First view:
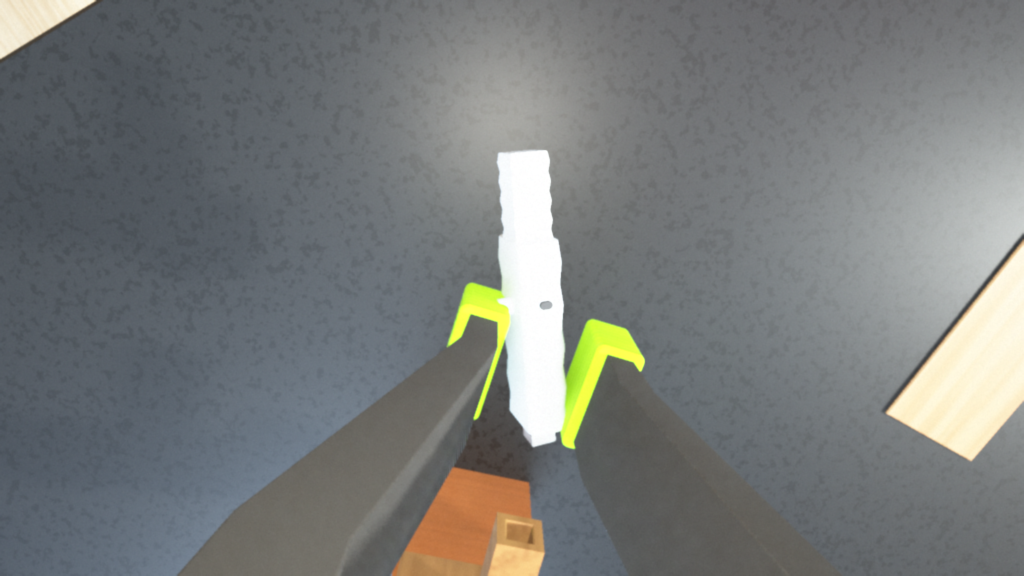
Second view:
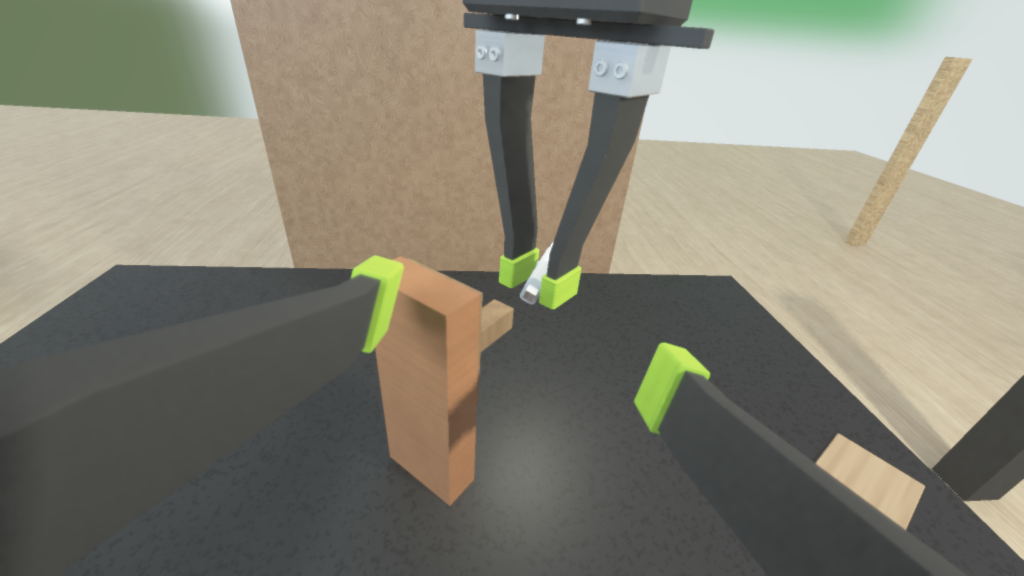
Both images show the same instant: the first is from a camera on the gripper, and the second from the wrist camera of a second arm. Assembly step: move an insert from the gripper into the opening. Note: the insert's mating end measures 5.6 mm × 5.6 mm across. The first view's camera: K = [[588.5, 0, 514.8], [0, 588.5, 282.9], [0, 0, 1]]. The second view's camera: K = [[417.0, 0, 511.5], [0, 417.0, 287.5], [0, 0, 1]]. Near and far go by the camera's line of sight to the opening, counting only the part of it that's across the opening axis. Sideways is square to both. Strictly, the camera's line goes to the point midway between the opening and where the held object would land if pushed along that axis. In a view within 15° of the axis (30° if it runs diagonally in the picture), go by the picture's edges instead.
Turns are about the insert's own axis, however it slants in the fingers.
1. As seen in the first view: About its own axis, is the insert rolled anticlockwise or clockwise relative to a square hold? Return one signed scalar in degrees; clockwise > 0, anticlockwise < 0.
-20
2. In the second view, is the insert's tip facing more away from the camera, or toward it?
toward
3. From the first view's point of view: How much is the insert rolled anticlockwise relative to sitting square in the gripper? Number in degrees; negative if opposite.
20
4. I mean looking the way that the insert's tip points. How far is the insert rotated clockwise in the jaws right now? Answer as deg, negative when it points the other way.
-20
